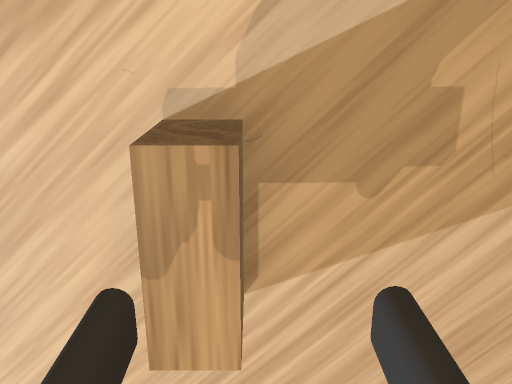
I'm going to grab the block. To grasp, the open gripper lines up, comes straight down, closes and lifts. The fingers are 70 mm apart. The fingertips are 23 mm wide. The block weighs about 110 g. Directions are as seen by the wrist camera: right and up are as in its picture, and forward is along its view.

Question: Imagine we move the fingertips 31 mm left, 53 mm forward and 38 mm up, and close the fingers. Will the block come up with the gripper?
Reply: Yes.

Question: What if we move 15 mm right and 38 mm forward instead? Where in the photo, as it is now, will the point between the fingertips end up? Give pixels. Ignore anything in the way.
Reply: (292, 289)

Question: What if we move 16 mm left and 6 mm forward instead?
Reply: (203, 312)

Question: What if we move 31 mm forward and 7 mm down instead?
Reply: (254, 311)

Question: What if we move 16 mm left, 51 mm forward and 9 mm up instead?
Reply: (217, 261)

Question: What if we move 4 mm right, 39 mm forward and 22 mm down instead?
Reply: (264, 344)

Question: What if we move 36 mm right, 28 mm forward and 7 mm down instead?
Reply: (352, 315)

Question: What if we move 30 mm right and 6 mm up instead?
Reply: (352, 298)

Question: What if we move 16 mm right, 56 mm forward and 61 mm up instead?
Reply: (291, 137)
